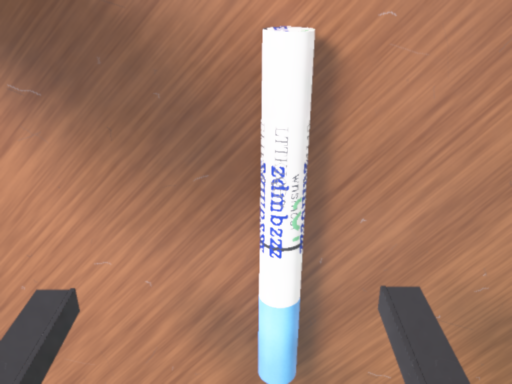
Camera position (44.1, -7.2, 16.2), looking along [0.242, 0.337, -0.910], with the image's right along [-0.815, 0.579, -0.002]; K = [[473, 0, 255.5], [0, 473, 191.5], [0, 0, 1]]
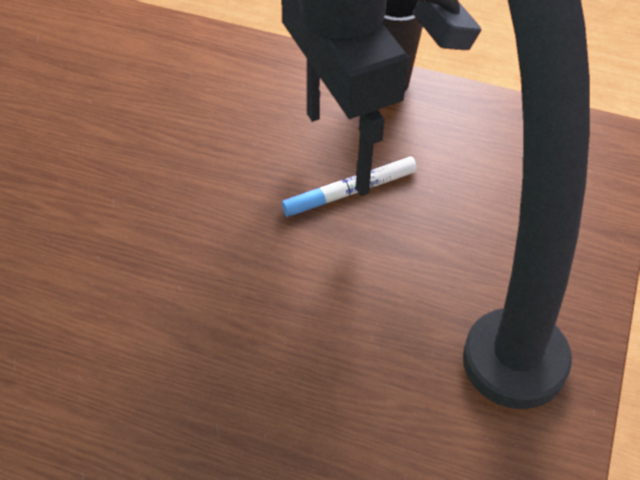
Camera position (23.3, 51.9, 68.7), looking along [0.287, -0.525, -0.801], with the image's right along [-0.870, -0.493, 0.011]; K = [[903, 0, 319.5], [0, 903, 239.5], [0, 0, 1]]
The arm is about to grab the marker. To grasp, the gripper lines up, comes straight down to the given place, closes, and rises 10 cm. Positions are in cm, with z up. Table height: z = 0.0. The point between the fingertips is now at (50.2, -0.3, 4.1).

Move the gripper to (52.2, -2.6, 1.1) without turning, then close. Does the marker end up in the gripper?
No
